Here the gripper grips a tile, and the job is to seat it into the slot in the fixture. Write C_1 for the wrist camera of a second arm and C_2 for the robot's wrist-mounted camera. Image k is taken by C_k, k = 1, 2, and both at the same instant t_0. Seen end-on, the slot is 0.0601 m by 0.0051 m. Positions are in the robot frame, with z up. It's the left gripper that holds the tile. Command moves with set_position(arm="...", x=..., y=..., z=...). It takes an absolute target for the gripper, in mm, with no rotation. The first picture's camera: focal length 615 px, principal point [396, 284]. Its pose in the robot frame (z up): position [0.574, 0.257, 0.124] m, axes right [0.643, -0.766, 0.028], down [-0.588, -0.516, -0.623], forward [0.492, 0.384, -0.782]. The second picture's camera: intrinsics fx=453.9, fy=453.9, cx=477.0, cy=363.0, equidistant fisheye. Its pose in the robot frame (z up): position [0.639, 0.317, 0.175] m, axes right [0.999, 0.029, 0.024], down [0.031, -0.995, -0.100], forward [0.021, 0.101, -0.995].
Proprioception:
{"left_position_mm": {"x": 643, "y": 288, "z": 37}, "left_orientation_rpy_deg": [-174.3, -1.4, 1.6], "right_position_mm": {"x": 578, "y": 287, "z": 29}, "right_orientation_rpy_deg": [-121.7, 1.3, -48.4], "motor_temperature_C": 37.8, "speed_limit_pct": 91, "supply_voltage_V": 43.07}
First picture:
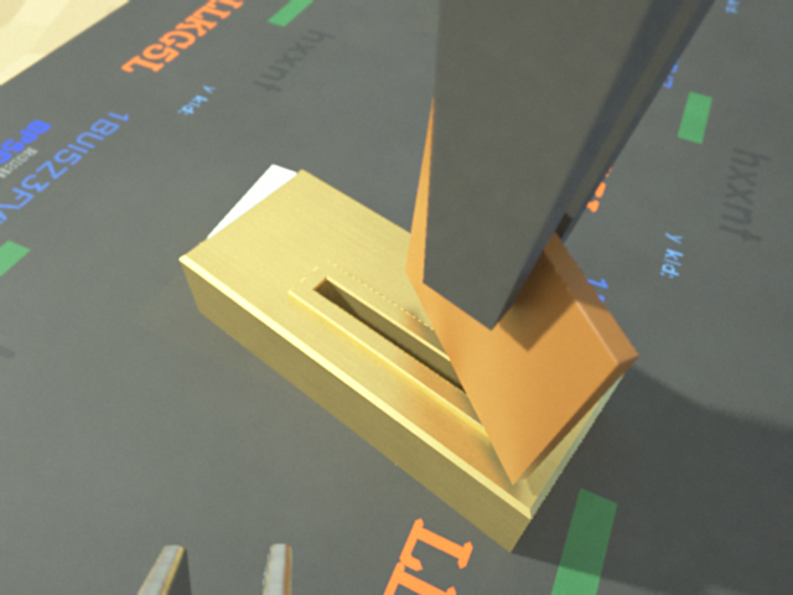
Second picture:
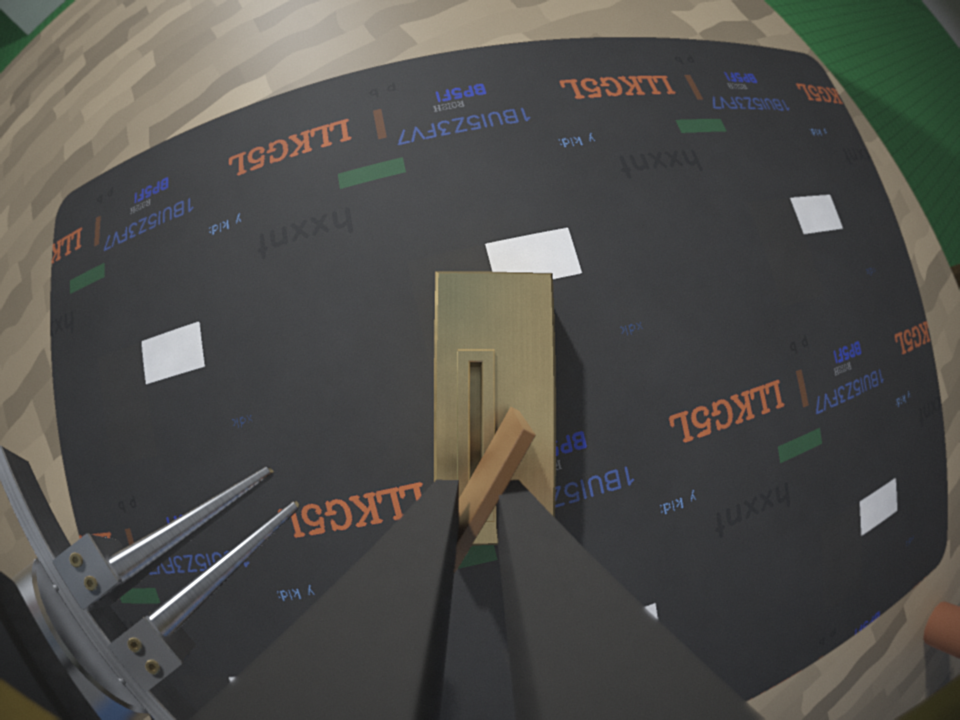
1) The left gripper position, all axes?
{"x": 643, "y": 288, "z": 37}
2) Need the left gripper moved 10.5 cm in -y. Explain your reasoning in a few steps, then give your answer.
Now at {"x": 643, "y": 288, "z": 37}
Move by {"x": 0, "y": -105, "z": 0}
x: 643 + 0 = 643
y: 288 - 105 = 183
z: 37 + 0 = 37
Final answer: set_position(arm="left", x=643, y=183, z=37)
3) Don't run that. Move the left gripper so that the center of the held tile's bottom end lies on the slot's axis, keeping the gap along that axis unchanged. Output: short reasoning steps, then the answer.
Now at {"x": 643, "y": 288, "z": 37}
Move by {"x": -1, "y": 14, "z": 0}
x: 643 - 1 = 642
y: 288 + 14 = 302
z: 37 + 0 = 37
Final answer: set_position(arm="left", x=642, y=302, z=37)
